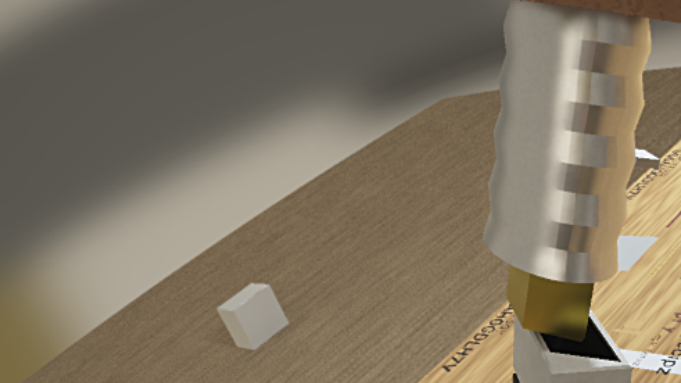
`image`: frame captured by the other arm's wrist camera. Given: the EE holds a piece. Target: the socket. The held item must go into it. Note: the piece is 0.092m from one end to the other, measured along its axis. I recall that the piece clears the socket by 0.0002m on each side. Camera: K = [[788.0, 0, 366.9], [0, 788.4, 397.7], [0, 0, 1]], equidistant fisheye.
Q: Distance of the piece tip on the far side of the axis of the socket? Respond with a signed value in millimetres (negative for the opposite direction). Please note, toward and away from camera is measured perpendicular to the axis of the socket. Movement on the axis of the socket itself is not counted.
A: 4.3
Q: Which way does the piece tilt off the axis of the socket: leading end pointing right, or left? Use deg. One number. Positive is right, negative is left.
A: -6
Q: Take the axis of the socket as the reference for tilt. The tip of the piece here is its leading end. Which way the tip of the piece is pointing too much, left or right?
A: It points too much to the left.
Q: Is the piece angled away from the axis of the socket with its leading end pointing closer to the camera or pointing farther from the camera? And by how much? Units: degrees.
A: Closer, 2°
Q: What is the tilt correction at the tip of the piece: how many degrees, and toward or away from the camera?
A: 2° away from the camera
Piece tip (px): [539, 314]
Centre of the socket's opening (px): [569, 331]
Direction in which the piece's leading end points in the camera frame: [-0.05, 0.87, 0.49]
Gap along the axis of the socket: 0.7 mm
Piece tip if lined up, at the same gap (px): [569, 327]
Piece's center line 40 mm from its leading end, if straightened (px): [544, 69]
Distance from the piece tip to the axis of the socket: 6.6 mm
